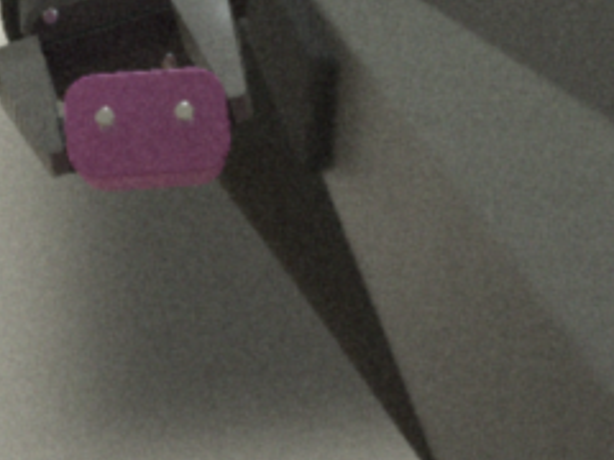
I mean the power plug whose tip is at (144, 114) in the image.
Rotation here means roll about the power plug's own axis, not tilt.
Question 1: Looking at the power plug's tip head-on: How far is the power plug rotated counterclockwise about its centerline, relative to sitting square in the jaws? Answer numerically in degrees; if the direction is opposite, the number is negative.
-13
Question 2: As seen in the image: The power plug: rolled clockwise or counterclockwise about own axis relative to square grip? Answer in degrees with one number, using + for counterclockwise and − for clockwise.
-13
